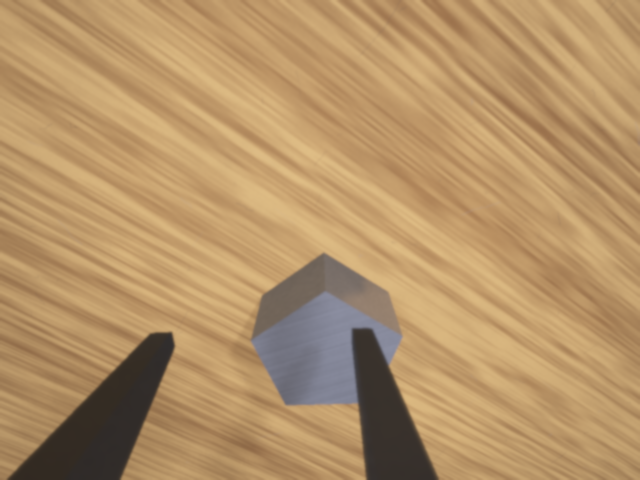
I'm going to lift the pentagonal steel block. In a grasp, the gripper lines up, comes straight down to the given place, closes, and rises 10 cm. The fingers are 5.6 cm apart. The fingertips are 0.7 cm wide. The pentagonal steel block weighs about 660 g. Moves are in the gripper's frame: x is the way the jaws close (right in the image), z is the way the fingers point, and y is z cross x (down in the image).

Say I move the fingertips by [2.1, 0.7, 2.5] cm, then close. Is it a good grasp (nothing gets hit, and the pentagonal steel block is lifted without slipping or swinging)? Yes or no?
No

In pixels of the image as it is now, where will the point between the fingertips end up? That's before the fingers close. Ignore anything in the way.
[328, 309]

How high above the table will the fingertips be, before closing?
3.6 cm

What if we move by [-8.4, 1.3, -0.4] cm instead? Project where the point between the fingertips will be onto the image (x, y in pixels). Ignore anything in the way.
[3, 382]

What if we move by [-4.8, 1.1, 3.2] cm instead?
[157, 311]

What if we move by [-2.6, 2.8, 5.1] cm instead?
[226, 317]

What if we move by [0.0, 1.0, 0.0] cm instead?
[265, 360]

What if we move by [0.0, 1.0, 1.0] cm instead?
[268, 340]
